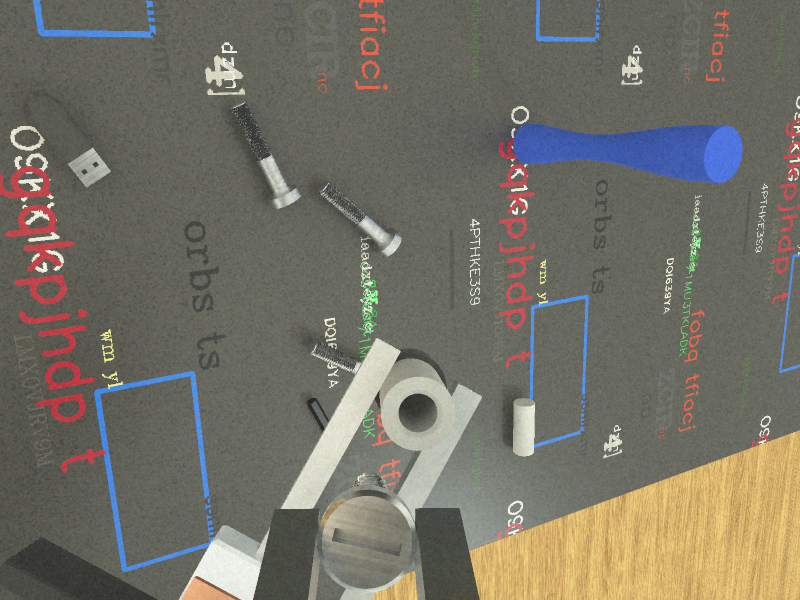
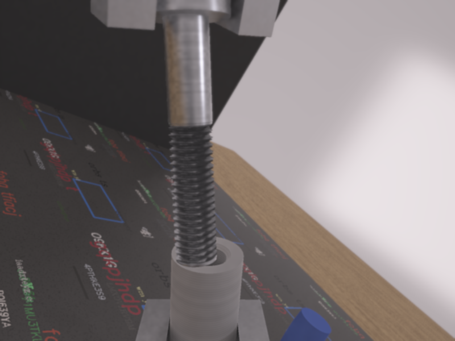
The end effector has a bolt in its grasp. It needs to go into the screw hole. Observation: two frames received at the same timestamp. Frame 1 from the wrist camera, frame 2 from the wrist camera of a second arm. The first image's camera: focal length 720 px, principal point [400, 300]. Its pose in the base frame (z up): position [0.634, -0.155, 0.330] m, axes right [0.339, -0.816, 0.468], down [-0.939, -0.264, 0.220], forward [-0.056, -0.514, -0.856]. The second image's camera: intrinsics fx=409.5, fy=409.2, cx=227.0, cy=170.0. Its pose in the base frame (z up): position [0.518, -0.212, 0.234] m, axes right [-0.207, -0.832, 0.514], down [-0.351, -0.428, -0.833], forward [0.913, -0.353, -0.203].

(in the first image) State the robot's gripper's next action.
Tilt the bolt's back end 9.0° toward the bottom of the picture, pivoting on its leading end. Shift the bolt 11 mm right and 15 mm toward the top of the picture. Then slide it straight in.
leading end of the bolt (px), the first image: [369, 490]
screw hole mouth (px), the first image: [418, 413]
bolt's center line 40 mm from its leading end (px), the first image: [367, 529]
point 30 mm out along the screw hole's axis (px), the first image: [429, 447]
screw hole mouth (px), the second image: [207, 253]
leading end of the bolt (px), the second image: [196, 259]
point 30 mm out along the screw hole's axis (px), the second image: [214, 131]
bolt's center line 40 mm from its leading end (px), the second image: [186, 38]
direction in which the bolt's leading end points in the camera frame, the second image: [0.03, 0.98, 0.20]
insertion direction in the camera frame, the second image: [-0.06, 0.94, 0.33]
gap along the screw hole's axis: 9 mm
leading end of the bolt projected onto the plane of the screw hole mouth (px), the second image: [194, 300]
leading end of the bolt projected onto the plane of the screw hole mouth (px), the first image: [369, 477]
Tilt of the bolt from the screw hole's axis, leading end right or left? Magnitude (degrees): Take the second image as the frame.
right, 5.0°
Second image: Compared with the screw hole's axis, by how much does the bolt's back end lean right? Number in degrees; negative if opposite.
-5.0
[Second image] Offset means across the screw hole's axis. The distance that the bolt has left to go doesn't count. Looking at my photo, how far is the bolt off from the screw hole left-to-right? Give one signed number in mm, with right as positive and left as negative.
-2 mm
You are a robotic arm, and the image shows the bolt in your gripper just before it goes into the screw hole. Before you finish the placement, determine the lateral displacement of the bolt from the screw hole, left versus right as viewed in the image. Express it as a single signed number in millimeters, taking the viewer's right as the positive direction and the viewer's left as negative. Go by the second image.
-2 mm
